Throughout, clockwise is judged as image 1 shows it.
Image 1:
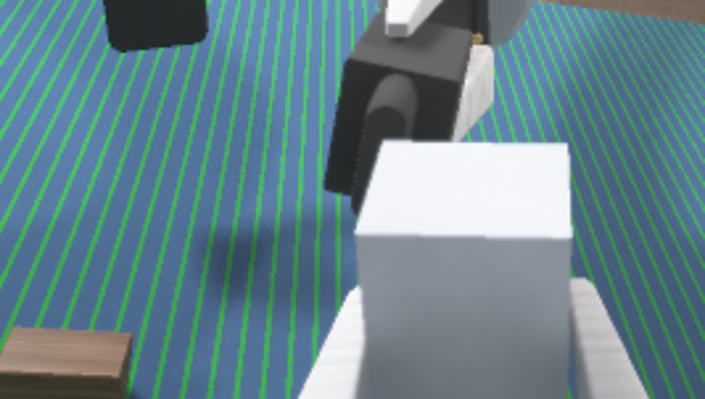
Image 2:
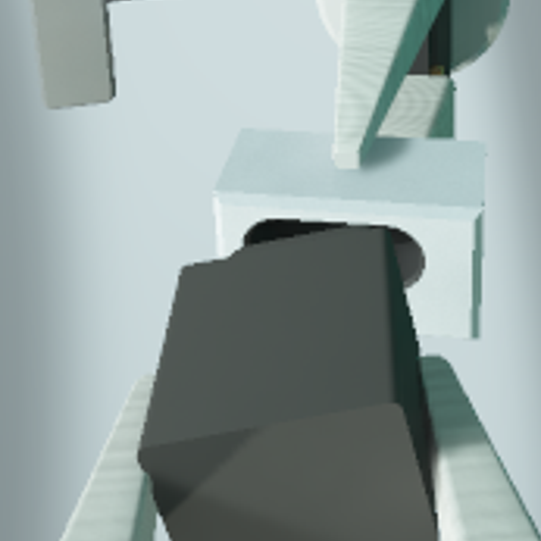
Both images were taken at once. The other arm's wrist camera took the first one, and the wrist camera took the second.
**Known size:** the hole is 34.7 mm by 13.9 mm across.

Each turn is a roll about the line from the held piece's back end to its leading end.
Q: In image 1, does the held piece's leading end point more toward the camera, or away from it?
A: Toward
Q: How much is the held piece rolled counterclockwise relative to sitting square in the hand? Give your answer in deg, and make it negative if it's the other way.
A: -12
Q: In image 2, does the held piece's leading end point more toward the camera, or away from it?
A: Away
